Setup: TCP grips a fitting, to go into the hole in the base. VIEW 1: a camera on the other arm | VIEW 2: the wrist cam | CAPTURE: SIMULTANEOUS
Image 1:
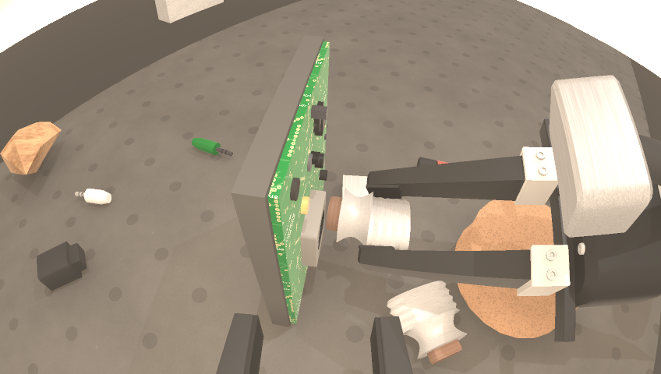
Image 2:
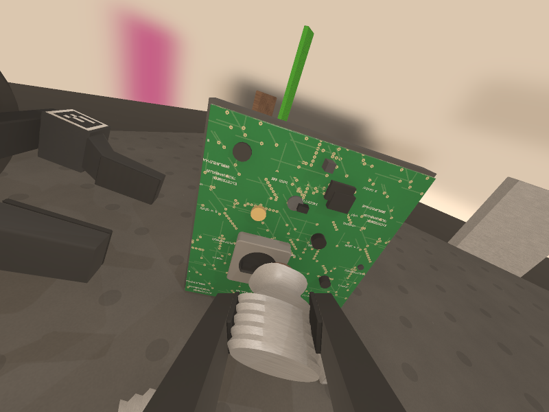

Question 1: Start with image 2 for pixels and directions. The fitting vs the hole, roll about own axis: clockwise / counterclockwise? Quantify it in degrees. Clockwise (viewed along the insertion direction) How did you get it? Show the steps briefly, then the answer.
Across its tip, its midline runs from (263, 268) to (291, 280)
Matched to the hole, that would run from (262, 270) to (293, 278)
So it's rolled about 13° clockwise
Answer: Clockwise, 13 deg

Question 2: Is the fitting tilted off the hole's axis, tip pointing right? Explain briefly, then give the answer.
Tip at (278, 274)
30 mm back along its center line: (276, 337)
If it were straight, that would be at (279, 338)
The difference has a component of 2.6 px left
At about 2.75 px/mm, that's 2.6 / 2.75 = 0.9 mm
Its tail end leans asin(0.9 / 30) = 2° that way, so its tip points right
Answer: Yes

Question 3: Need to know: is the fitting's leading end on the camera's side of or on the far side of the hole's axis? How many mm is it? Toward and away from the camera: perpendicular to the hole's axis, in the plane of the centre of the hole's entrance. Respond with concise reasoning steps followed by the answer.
Image 2: tip at (278, 274), hole at (257, 266)
Image 1: tip at (329, 212), hole at (321, 230)
Let g be the gap along the axis, d the offset away from image 2's camera, and s the offset to the right in image 2
s ≈ 10.2 mm
In image 2 it looks 2.9 mm out along the axis: 0.71 g + 0.7 d - 0.05 s = 2.9
In image 1 it looks 2.5 mm out along the axis: 1.0 g + 0.07 d + 0.02 s = 2.5
Solving: g = 2.1 mm, d = 2.7 mm
Answer: Far side, 2.7 mm

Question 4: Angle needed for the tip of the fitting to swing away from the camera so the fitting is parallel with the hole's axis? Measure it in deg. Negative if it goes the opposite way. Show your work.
If it were straight, the fitting would be seen about 47° from end-on
It's seen about 46° from end-on
Its tail end leans 47 - 46 = 1° towards the camera, so its tip points away from the camera
Answer: -1

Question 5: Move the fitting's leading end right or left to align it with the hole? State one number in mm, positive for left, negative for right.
10.2

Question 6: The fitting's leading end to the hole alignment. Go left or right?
Left
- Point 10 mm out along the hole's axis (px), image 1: (342, 232)
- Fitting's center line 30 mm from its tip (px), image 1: (390, 222)
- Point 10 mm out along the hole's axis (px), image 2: (256, 283)
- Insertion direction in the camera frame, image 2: [0.00, -0.48, 0.88]
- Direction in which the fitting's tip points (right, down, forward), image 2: [0.03, -0.45, 0.89]
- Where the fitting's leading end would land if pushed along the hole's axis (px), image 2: (278, 271)
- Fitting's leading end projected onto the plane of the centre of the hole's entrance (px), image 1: (324, 212)

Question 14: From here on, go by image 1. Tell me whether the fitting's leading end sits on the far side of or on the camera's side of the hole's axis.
Far side

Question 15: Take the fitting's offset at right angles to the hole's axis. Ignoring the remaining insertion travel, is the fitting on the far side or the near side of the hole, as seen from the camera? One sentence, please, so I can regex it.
It is on the far side.
